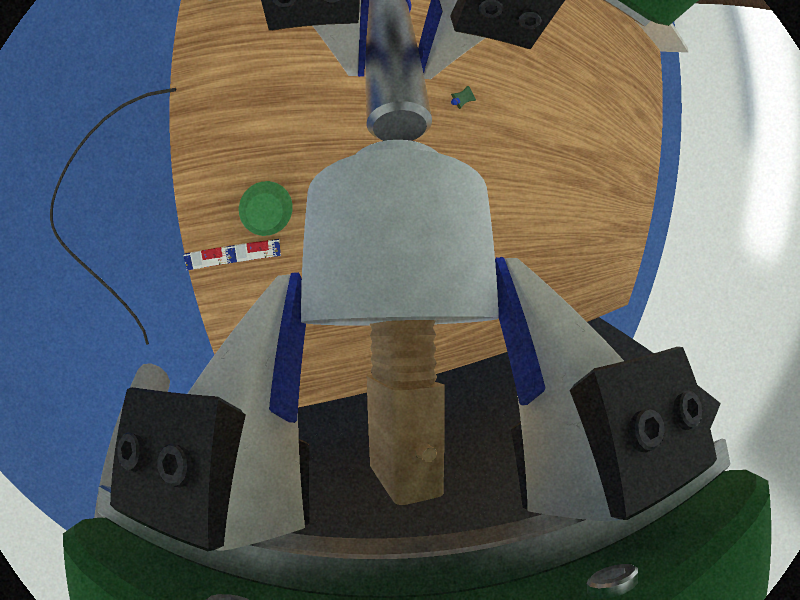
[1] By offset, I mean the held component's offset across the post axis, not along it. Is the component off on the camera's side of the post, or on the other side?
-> the other side
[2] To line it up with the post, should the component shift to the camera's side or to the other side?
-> the camera's side
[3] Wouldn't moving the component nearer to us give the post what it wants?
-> Yes
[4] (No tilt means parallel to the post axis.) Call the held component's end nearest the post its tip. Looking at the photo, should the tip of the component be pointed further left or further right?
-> It should be pointed further left.
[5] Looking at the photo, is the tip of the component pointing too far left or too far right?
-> It's pointing too far right.
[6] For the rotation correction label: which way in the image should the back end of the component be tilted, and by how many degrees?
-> Right, 3°
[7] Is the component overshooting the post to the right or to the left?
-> left
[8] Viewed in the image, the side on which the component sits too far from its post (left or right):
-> Left
